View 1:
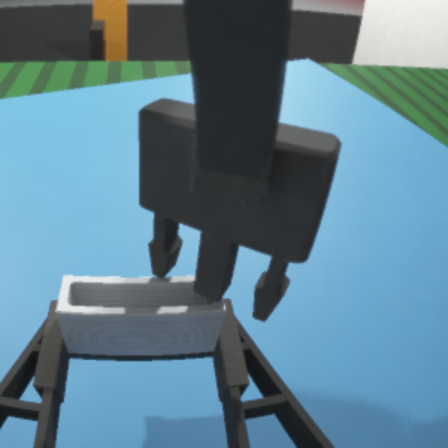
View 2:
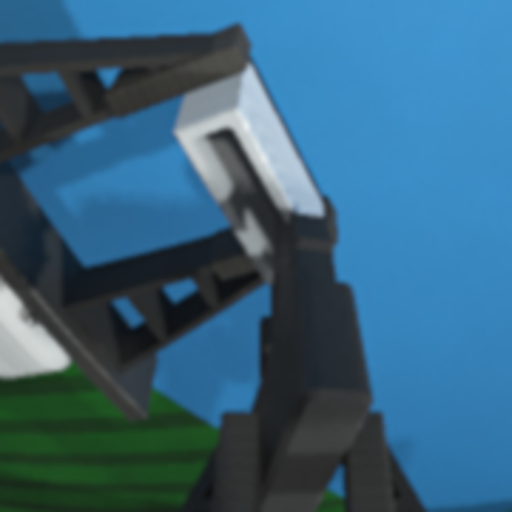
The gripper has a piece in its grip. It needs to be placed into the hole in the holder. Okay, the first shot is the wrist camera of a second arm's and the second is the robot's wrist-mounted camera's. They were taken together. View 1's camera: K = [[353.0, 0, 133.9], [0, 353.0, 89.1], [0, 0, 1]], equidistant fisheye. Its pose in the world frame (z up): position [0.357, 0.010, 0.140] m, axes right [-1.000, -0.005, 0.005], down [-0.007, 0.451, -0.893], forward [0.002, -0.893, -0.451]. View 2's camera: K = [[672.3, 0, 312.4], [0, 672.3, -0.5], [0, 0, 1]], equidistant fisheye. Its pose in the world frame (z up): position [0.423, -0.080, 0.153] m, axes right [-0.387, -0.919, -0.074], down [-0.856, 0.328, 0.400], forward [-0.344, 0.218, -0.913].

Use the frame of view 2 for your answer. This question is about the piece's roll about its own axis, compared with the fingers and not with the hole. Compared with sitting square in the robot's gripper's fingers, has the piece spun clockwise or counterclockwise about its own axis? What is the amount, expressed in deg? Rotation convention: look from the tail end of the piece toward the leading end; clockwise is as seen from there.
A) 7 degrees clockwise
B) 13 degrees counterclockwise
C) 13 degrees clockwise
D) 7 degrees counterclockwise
C
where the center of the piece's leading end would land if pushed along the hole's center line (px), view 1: (211, 292)
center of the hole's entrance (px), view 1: (140, 294)
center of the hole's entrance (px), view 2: (255, 207)
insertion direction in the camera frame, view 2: [-0.03, -0.34, 0.94]
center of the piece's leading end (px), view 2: (291, 275)
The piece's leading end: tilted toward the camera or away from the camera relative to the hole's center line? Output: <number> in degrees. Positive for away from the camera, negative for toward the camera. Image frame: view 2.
1
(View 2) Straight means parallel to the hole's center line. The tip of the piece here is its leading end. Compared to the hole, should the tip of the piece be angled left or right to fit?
Right.
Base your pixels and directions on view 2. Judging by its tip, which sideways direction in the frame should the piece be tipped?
Right
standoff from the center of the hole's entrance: 1.3 mm
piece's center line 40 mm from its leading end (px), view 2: (304, 451)
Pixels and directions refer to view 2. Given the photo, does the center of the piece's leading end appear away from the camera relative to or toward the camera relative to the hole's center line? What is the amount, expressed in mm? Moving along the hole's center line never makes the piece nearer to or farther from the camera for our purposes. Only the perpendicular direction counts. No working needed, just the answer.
away, 15.3 mm
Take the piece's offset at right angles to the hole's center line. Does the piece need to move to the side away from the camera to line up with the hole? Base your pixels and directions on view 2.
No
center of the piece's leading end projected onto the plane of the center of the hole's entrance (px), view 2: (291, 271)
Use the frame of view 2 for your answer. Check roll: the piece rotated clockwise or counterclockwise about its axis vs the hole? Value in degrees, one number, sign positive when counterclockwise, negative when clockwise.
-37
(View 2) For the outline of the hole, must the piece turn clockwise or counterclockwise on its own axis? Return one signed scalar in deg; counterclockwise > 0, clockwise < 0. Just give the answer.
37
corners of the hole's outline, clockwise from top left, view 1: (70, 281), (210, 279), (215, 303), (66, 305)
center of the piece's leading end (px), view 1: (211, 289)
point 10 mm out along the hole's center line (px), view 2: (252, 243)
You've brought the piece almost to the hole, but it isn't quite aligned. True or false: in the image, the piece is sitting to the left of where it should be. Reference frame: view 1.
False
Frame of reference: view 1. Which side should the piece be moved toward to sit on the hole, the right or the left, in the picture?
left
